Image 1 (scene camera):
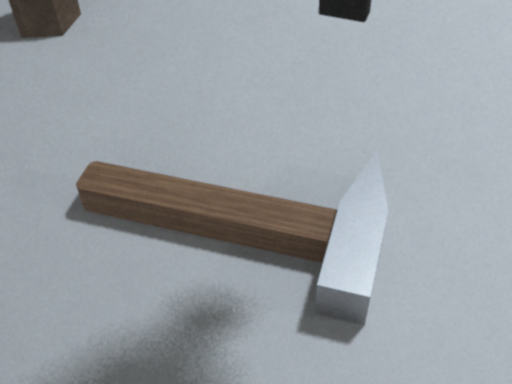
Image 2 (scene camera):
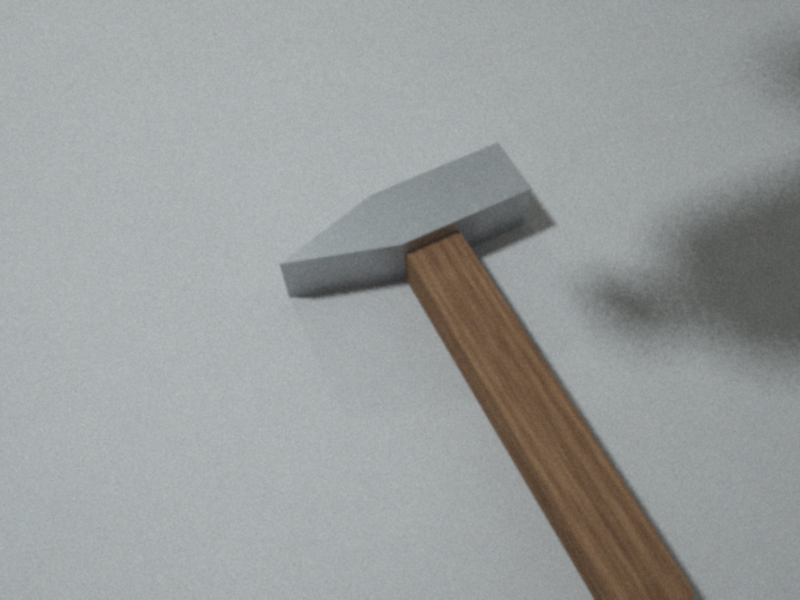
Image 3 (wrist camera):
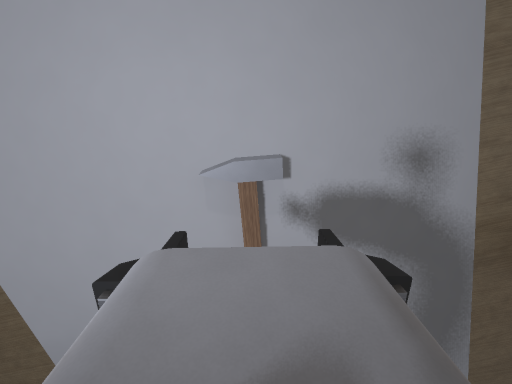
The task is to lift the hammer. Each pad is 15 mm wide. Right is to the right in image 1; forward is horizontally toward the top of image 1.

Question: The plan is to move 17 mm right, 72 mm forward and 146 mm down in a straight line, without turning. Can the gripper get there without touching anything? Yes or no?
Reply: Yes
